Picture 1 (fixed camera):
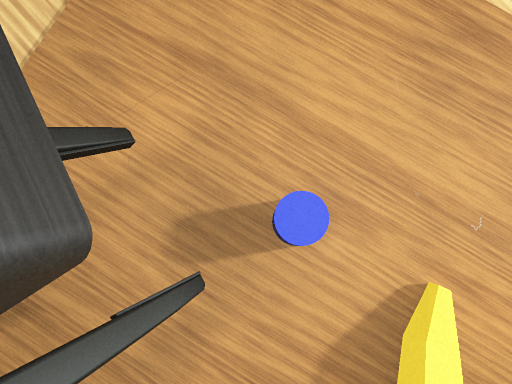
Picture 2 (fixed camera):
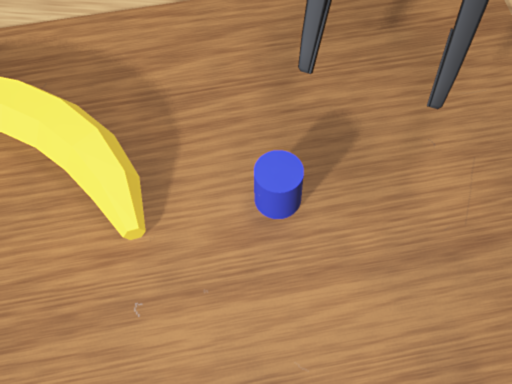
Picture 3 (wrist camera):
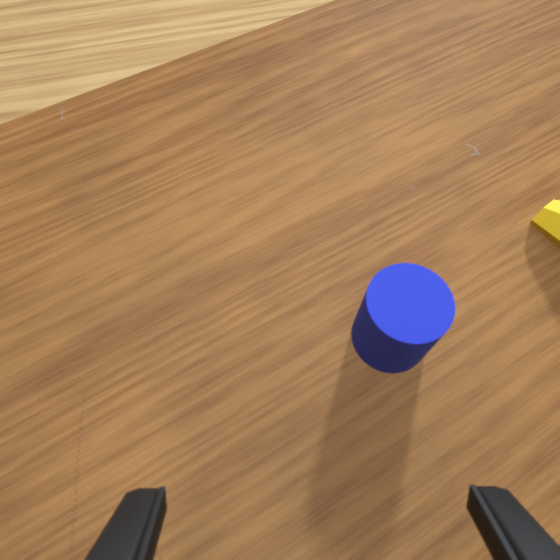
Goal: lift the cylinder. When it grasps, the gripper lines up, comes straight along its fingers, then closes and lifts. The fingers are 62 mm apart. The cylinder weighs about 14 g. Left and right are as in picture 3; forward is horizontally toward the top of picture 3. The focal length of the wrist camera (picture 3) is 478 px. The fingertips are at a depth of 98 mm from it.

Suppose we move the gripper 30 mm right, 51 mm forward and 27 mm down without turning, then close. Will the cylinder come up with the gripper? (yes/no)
yes

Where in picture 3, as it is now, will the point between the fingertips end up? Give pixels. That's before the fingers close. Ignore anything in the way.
[402, 319]

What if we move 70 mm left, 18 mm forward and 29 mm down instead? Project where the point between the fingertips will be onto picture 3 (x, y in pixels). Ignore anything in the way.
[53, 430]

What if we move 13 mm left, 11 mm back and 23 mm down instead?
[258, 550]

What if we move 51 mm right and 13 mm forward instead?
[547, 430]

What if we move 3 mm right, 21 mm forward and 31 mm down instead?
[314, 420]

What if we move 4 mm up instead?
[319, 495]

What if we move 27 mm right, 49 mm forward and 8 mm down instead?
[410, 296]
